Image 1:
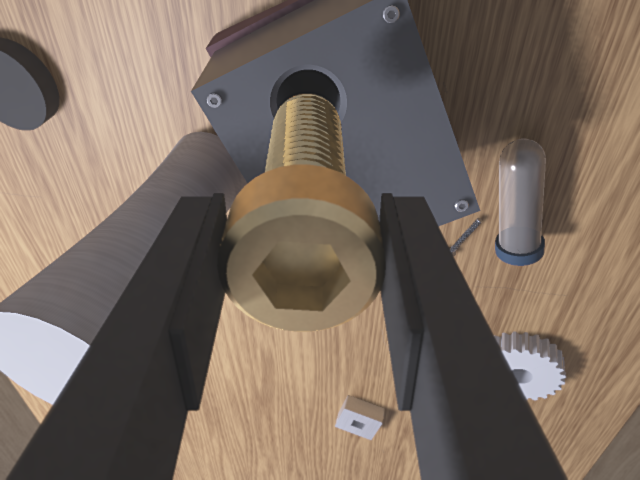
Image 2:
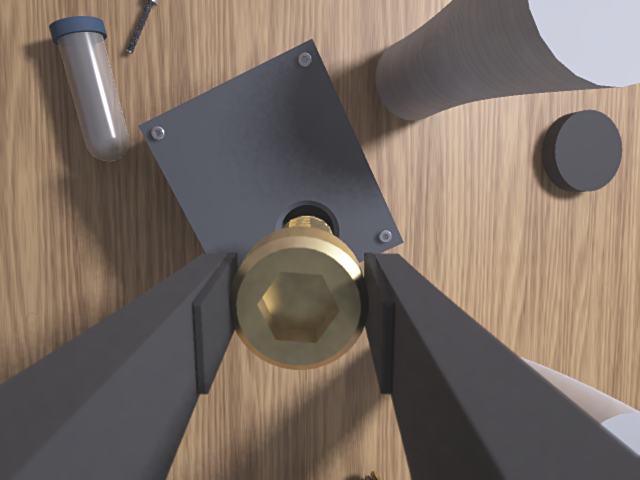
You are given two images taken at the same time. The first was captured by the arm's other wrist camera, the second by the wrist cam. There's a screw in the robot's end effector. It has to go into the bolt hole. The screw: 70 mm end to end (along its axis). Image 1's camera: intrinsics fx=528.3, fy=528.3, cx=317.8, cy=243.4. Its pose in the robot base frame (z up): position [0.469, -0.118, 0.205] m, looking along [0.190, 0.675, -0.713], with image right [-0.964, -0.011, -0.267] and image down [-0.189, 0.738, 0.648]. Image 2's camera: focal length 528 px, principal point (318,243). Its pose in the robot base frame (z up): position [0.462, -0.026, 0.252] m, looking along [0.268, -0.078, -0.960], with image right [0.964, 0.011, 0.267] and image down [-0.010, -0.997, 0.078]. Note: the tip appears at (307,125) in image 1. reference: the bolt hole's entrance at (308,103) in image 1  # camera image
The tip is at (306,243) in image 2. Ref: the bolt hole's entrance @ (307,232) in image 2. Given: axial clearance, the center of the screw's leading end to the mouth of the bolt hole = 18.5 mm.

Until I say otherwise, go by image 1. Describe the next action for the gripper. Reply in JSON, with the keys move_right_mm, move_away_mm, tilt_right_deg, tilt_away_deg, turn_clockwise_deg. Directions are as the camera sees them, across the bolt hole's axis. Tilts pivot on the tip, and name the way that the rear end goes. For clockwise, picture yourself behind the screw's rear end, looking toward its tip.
{"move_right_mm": 0.0, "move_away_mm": 0.2, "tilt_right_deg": 0, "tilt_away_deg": -1, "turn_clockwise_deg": 0}
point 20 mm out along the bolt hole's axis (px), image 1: (307,128)
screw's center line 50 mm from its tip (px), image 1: (303,218)
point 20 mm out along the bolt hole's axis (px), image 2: (306,243)
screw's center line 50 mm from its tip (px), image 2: (301,282)
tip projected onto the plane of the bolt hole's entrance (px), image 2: (307,232)
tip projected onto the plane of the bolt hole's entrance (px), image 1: (308,103)
